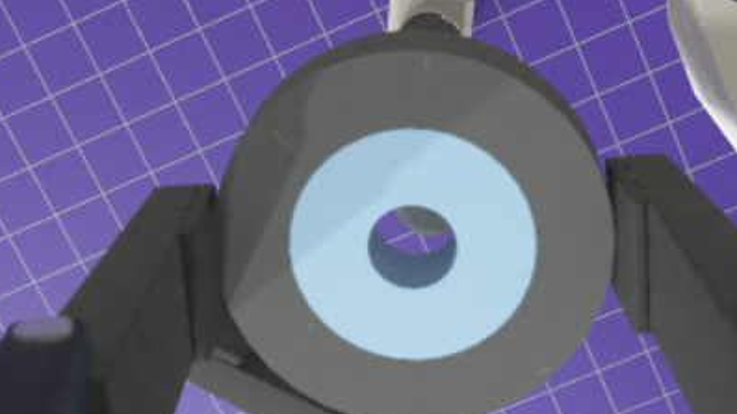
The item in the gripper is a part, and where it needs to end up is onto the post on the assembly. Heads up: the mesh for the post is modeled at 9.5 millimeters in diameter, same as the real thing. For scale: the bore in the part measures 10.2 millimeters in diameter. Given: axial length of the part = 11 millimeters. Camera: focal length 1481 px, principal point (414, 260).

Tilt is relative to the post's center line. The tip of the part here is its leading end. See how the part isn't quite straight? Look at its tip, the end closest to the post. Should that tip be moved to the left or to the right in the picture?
Left

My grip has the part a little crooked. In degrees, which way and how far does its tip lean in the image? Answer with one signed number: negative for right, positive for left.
-2.1°

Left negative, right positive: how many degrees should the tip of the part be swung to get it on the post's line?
-2.1°

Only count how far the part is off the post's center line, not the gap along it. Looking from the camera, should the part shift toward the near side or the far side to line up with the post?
Far side

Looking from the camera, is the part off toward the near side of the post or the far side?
Near side

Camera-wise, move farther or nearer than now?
Farther

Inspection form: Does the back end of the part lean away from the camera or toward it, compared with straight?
The back end leans 2.8° away from the camera.

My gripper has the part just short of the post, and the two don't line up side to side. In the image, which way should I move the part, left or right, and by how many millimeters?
Right, 1.9 mm
